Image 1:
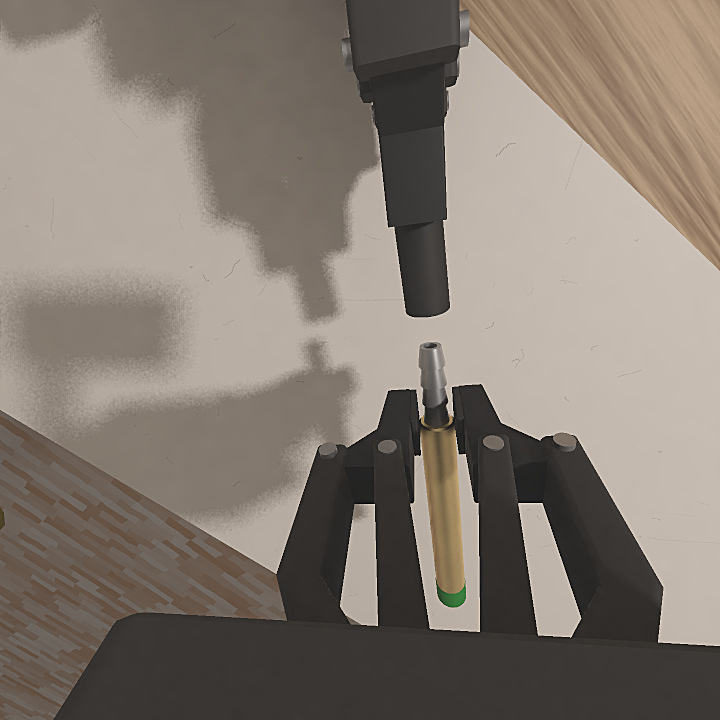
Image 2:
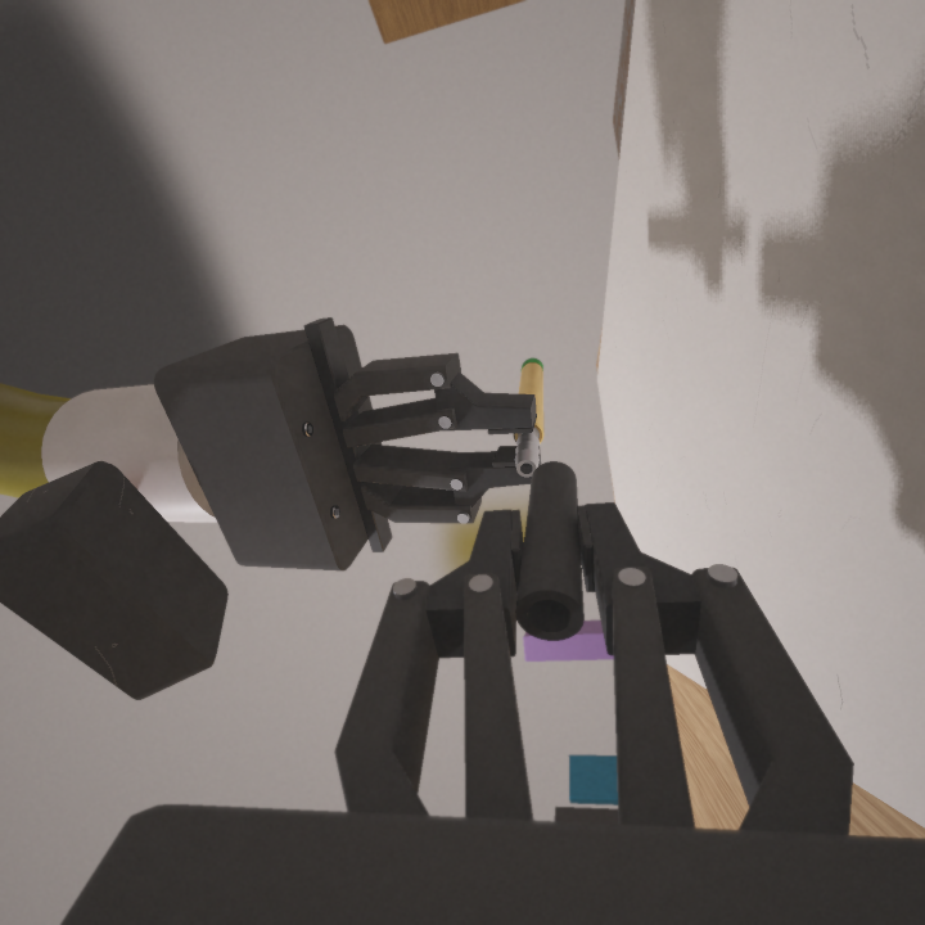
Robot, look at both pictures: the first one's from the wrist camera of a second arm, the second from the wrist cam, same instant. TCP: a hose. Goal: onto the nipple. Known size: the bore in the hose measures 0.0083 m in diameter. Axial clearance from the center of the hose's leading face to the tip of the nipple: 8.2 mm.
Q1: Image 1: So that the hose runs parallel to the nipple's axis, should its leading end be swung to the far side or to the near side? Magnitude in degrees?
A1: Near side, 2.1 deg

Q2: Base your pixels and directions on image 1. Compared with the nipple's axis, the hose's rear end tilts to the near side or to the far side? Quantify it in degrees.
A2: Near side, 2.1 deg

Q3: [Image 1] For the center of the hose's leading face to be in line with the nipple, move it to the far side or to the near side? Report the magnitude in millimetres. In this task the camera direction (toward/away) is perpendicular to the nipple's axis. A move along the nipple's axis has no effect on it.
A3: Near side, 8 mm

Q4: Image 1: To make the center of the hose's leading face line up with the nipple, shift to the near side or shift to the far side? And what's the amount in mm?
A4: Near side, 8 mm

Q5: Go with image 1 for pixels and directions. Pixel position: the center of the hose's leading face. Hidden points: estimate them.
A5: (427, 310)

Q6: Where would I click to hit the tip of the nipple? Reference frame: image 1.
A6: (430, 345)

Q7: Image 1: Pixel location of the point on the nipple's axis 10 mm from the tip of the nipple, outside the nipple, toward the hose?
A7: (427, 312)

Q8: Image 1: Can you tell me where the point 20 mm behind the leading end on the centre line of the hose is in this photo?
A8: (420, 241)

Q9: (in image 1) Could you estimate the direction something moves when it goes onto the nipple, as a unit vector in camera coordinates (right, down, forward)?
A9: [0.16, 0.91, 0.39]

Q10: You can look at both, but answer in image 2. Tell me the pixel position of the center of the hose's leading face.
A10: (553, 480)

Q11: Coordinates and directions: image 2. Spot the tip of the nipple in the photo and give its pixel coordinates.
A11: (526, 468)

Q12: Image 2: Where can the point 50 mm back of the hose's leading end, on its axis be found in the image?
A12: (549, 600)

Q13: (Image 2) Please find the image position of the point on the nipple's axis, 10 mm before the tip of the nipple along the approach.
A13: (525, 484)

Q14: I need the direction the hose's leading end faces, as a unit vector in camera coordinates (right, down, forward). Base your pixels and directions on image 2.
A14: [0.19, -0.45, 0.87]

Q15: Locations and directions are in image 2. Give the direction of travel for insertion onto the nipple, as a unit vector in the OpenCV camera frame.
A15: [0.15, -0.47, 0.87]

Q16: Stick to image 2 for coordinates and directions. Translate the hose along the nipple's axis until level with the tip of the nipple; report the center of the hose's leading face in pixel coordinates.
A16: (553, 467)

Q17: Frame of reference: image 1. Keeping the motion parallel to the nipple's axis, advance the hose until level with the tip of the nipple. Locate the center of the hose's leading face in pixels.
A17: (429, 335)

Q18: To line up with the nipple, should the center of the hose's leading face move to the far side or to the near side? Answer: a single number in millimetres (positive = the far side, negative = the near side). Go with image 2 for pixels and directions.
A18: 1
